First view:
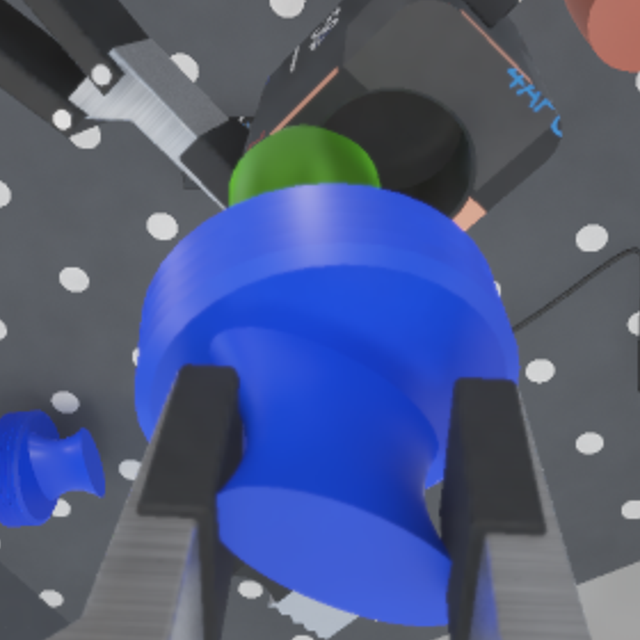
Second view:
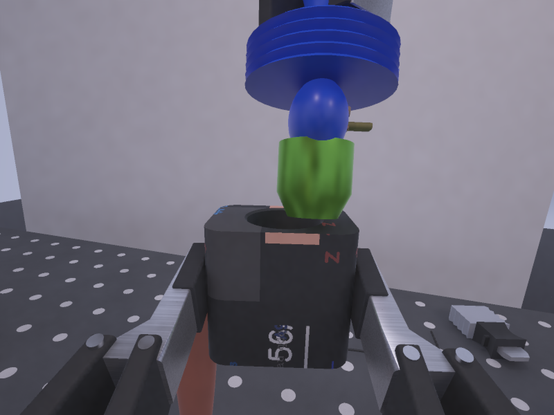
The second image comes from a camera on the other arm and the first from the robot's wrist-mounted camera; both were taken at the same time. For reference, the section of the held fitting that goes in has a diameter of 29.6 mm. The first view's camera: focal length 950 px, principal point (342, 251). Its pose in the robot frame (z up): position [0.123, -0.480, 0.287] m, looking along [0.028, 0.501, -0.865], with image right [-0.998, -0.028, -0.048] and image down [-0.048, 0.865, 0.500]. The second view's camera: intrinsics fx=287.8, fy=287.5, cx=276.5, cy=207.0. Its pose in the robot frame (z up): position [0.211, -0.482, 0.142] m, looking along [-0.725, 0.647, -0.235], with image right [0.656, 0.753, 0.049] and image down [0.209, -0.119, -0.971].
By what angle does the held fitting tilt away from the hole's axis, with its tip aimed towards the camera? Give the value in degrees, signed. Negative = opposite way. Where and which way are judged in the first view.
8.4
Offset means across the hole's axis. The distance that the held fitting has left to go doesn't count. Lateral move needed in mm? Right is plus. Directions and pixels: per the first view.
18 mm
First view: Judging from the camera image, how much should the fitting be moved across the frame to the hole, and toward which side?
18 mm toward the right
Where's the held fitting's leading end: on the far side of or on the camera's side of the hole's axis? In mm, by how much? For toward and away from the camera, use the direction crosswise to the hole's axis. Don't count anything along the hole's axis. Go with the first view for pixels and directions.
Camera's side, 1 mm
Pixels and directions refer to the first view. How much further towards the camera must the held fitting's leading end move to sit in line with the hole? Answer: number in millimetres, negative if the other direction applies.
-1
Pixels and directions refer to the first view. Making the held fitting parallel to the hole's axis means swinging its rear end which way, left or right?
Left
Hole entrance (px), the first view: (390, 169)
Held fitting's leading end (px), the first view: (301, 167)
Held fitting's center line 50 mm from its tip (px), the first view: (322, 334)
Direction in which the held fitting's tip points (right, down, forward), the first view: [-0.10, -0.61, 0.79]
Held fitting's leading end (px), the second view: (312, 217)
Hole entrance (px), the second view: (284, 217)
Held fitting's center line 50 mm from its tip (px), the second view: (318, 90)
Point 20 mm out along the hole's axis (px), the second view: (285, 173)
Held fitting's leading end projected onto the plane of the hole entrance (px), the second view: (311, 227)
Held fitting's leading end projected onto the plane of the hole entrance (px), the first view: (303, 159)
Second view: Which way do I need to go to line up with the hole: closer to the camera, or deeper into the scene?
Deeper into the scene.
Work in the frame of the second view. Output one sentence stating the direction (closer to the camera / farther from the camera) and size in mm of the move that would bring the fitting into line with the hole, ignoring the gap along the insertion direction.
Move it 14 mm farther from the camera.
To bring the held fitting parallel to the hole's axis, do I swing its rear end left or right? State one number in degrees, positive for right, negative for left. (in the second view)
-0.4
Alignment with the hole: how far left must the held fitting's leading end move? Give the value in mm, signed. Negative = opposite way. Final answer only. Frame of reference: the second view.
12
